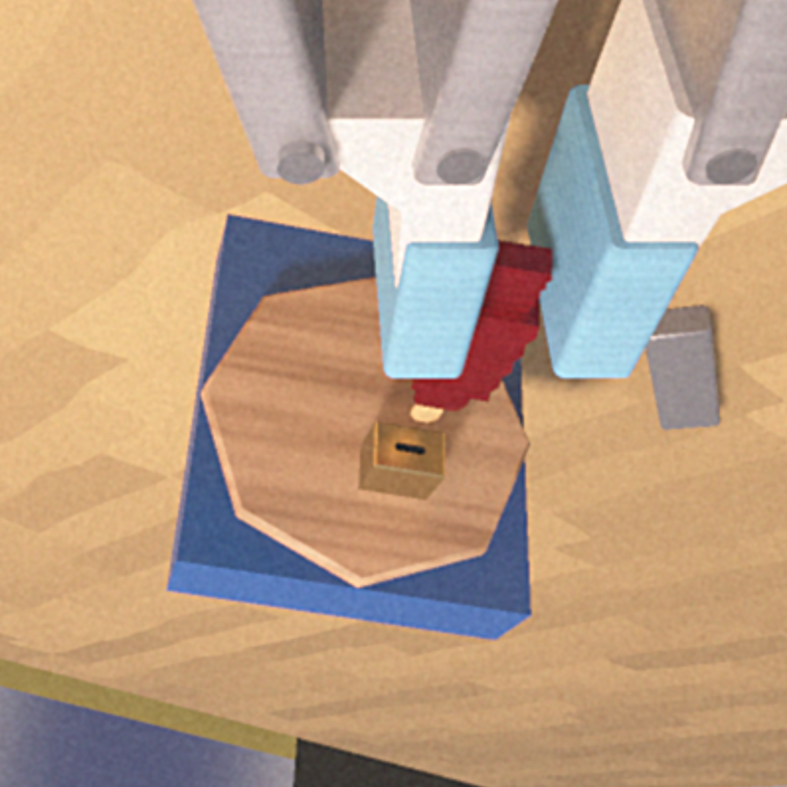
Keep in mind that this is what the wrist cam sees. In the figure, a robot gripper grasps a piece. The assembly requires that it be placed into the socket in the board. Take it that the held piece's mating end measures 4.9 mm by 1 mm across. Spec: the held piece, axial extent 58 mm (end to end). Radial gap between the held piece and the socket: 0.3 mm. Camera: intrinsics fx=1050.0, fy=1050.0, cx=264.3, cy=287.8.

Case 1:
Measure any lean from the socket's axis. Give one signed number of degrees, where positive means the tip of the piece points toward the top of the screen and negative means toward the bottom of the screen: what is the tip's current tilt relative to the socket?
4
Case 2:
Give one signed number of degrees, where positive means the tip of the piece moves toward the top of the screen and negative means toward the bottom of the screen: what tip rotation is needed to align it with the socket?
-4
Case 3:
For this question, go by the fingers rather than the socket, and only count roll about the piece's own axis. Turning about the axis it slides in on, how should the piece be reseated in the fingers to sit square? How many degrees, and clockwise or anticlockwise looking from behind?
8 degrees anticlockwise
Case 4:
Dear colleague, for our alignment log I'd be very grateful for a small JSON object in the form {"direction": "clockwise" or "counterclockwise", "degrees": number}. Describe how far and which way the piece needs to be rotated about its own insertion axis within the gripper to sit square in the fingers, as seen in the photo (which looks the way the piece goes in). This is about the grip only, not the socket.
{"direction": "counterclockwise", "degrees": 8}
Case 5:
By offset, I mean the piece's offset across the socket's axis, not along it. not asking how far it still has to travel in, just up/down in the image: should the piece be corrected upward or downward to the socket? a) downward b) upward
a
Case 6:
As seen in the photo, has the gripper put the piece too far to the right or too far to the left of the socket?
It has put it too far to the right.
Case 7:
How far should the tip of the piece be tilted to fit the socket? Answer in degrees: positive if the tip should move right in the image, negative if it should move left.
-5°
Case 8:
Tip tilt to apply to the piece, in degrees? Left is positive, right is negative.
+5°
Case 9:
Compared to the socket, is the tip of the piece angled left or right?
Right.
